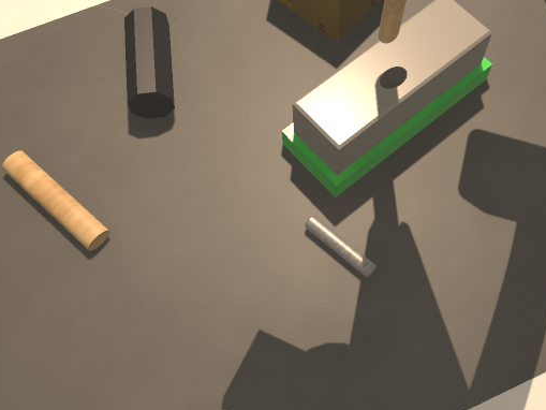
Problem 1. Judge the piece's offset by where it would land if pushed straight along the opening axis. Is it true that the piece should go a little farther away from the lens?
No
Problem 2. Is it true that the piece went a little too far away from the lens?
Yes
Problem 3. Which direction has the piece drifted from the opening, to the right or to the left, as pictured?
It has drifted to the left.
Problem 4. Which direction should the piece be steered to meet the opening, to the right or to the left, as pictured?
It should be steered to the right.
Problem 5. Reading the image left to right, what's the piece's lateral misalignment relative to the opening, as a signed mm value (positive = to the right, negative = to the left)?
-5 mm
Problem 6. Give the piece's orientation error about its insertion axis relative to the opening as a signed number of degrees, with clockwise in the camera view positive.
-23°
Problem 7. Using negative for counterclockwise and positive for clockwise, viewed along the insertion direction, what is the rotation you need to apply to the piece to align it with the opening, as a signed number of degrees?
+23°
